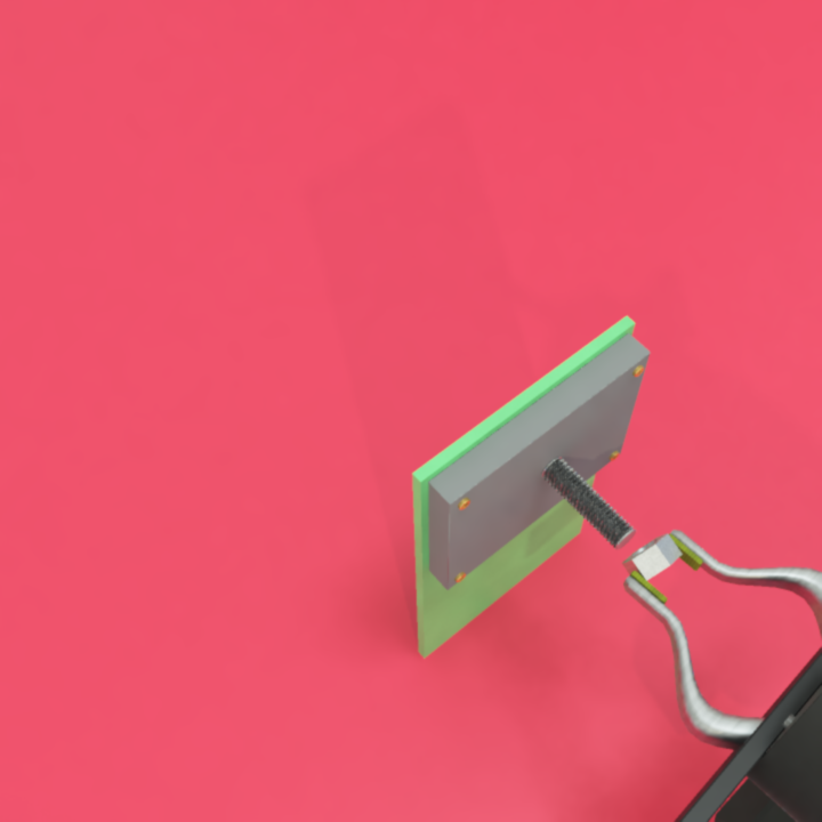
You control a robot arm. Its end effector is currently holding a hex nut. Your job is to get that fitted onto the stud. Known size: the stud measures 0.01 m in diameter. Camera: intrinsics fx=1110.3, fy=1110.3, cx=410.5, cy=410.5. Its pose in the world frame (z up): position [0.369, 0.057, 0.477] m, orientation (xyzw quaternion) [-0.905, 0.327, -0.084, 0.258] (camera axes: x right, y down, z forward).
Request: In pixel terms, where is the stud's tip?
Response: [626, 540]
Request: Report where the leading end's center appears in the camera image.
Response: [644, 547]
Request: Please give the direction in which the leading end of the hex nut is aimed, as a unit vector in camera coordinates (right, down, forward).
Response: [-0.56, -0.82, 0.12]
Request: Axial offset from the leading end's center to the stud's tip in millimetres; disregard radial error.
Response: 5.8 mm
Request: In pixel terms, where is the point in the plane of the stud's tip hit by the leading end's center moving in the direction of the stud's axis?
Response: [631, 535]
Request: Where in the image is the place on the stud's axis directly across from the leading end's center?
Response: [638, 552]
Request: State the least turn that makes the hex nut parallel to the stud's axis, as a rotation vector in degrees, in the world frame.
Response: [-19, 0, 3]
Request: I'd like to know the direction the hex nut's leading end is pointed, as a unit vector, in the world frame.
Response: [0.06, 0.94, 0.33]
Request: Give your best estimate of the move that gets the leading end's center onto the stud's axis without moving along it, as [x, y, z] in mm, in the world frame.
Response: [-2.5, 0.0, 0.0]
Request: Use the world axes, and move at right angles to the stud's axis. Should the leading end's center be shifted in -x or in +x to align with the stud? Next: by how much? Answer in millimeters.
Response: -x, 2.5 mm
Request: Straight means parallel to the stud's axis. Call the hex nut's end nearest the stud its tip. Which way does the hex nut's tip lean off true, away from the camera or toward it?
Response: Toward
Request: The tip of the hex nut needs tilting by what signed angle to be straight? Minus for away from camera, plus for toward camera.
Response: -17°
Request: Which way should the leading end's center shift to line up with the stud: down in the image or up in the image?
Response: down
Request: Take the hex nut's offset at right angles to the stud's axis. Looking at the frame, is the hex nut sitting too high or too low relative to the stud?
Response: Too high
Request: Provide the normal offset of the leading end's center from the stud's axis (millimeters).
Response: 2.5 mm
